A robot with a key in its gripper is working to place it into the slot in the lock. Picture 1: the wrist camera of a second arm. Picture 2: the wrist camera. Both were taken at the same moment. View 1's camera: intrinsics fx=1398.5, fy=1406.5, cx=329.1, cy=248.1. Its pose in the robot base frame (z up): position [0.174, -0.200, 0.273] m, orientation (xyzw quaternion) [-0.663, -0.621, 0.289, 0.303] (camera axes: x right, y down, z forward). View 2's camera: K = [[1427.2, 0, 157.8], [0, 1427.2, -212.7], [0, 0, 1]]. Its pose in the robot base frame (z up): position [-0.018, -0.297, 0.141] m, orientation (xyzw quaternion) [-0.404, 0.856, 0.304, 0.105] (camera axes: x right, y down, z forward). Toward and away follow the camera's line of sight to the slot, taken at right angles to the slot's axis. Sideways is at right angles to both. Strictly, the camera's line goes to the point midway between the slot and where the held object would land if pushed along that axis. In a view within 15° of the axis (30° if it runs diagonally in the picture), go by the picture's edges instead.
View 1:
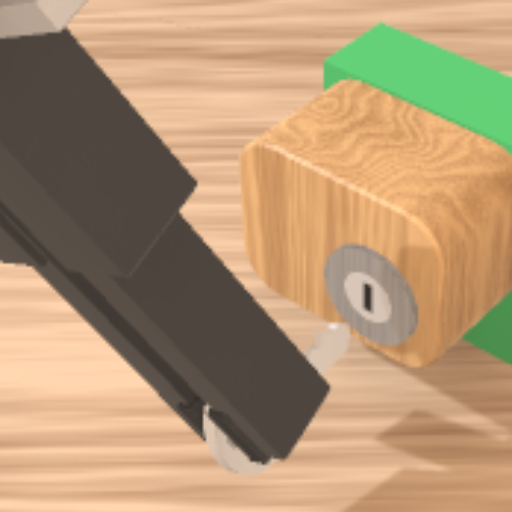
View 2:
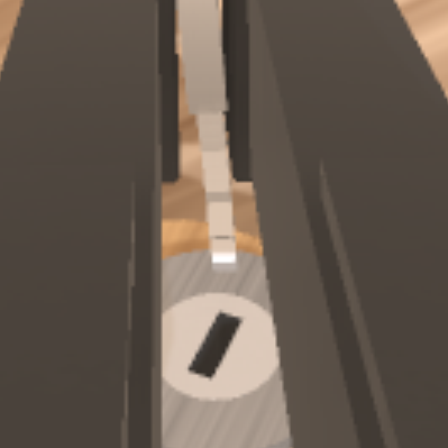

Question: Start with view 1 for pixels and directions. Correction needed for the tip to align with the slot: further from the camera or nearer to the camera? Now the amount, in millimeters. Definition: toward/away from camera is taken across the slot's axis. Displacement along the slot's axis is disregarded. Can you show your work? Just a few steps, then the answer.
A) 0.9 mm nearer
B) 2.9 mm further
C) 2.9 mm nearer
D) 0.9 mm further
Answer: View 1: tip at (344, 327), slot at (367, 297)
View 2: tip at (225, 262), slot at (215, 344)
Let g be the gap along the axis, d the offset away from view 1's camera, and s the offset downward in view 1
s ≈ 2.0 mm
In view 1 it looks 9.0 mm out along the axis: 0.81 g + 0.58 d = 9.0
In view 2 it looks 1.4 mm across the axis (right is positive): 0.85 d - 0.52 s = 1.4
Solving: g = 9.1 mm, d = 2.9 mm
Answer: C
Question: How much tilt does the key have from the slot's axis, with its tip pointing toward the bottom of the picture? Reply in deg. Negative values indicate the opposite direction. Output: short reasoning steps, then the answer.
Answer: Tip at (344, 327)
30 mm back along its center line: (268, 401)
If it were straight, that would be at (263, 397)
The difference has a component of 5.7 px toward the bottom of the picture
At about 4.35 px/mm, that's 5.7 / 4.35 = 1.3 mm
Its back end leans asin(1.3 / 30) = 2° that way, so its tip points toward the top of the picture
Answer: -2
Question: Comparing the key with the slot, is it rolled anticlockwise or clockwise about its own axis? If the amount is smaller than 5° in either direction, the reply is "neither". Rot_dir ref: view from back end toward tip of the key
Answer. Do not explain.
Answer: anticlockwise
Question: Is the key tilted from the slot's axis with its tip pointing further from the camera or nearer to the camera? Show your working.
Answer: If it were straight, the key would be seen about 56° from end-on
It's seen about 54° from end-on
Its back end leans 56 - 54 = 2° nearer to the camera, so its tip points further from the camera
Answer: further
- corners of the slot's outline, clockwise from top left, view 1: (363, 281), (372, 286), (372, 313), (362, 308)
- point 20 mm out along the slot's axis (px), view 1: (315, 342)
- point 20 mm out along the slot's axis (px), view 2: (210, 208)
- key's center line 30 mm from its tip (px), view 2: (203, 37)
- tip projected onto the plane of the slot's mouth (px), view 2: (227, 321)
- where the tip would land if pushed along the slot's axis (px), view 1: (367, 307)
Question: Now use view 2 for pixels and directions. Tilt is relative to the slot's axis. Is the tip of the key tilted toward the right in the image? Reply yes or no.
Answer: yes
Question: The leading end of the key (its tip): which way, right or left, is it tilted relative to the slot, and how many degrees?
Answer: Right, 3°
